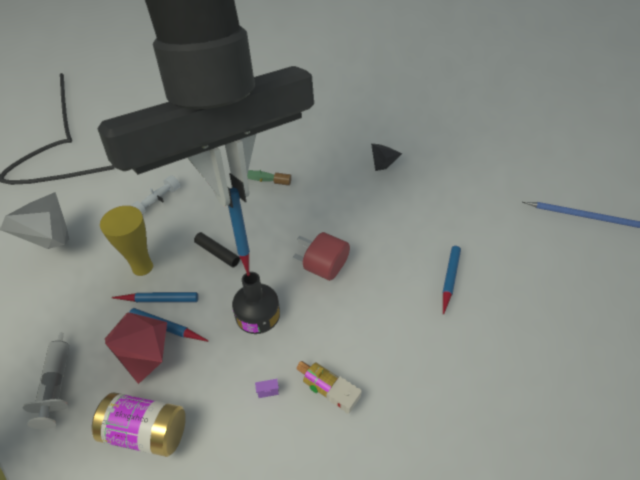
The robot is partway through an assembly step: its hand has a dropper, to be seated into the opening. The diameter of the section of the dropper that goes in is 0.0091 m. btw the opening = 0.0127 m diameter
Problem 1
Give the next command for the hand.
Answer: Swing the dropper's upper end 15° toward the camera, pivoting on its bottom. Shift the dropper 1 mm right and 1 mm away from the camera. Then push it straight in.
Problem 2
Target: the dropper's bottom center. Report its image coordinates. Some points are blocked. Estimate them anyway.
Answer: (248, 274)
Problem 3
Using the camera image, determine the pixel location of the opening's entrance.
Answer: (250, 278)
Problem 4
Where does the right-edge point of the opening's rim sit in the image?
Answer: (257, 277)
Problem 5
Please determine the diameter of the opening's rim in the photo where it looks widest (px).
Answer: 14 px
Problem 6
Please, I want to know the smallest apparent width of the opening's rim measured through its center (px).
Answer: 11 px
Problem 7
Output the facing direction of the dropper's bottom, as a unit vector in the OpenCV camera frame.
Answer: [0.07, 0.81, 0.58]
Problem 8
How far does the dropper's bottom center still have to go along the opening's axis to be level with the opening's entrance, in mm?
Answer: 8 mm
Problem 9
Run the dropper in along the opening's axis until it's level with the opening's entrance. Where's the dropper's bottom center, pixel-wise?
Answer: (249, 280)
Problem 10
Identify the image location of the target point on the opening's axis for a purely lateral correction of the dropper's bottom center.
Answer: (249, 273)
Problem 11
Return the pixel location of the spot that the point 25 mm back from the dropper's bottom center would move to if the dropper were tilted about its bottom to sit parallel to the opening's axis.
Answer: (244, 257)
